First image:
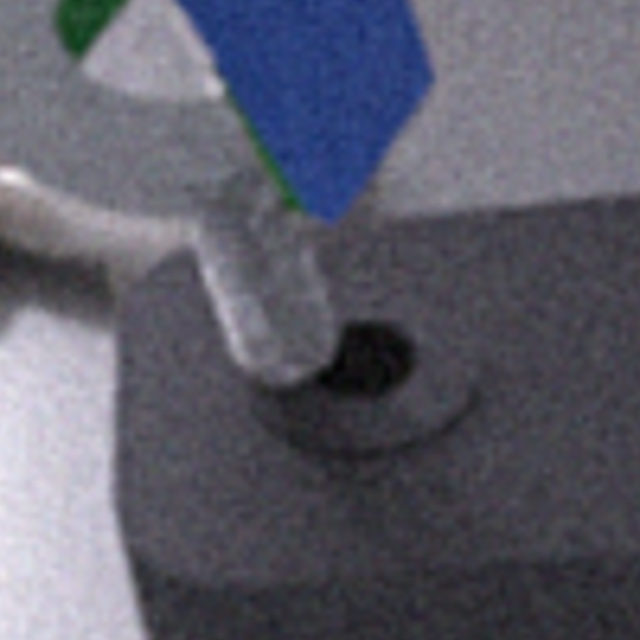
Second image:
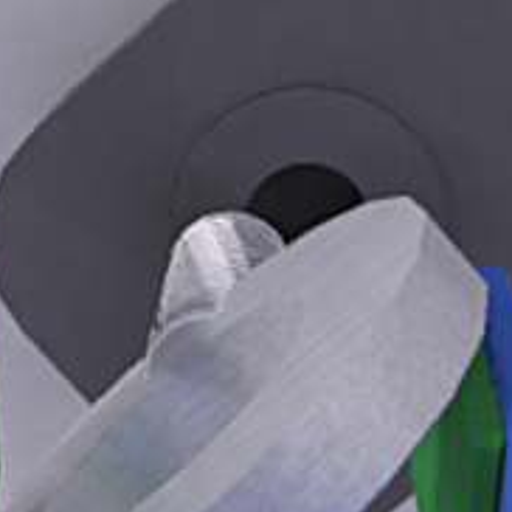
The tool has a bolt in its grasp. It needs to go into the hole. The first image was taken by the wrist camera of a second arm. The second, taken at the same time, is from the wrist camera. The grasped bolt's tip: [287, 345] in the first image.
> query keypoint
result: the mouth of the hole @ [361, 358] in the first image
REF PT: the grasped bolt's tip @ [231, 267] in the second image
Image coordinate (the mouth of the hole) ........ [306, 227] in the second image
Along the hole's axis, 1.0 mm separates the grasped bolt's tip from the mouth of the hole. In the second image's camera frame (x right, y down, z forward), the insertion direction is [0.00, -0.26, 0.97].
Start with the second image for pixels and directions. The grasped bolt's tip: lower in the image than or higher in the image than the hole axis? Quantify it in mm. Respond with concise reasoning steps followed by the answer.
Tip at [231, 267], hole at [306, 227]
Gap along the axis ≈ 1.0 mm
Pushed straight in, it lands at [231, 265]
Its miss has a component of 38.4 px down in the image
Scale that way ≈ 11.92 px/mm
Offset = 38.4 / 11.92 = 3.2 mm
=> 3.2 mm lower

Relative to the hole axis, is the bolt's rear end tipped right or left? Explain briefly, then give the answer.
Tip at [231, 267]
30 mm back along its center line: [210, 397]
If it were straight, that would be at [237, 349]
The difference has a component of 27.6 px left
At about 15.08 px/mm, that's 27.6 / 15.08 = 1.8 mm
Its rear end leans asin(1.8 / 30) = 3° that way, so its tip points right
=> left

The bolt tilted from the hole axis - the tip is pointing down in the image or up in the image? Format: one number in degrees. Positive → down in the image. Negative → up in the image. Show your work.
Tip at [231, 267]
30 mm back along its center line: [210, 397]
If it were straight, that would be at [237, 349]
The difference has a component of 48.2 px down in the image
At about 14.64 px/mm, that's 48.2 / 14.64 = 3.3 mm
Its rear end leans asin(3.3 / 30) = 6° that way, so its tip points up in the image
=> -6
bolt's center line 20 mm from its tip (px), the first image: [234, 193]
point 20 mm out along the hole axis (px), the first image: [337, 195]
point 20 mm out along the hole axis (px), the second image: [322, 271]
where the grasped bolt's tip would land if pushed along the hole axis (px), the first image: [288, 353]

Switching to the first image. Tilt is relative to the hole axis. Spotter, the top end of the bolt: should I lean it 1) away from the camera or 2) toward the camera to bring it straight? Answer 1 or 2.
1

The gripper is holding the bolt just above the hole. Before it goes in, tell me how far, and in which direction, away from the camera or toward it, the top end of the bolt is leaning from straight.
2 degrees, toward the camera

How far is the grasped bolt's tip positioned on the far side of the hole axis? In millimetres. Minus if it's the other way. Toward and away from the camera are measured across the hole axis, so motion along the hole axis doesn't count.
2.0

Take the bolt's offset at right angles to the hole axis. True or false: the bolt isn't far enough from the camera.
False
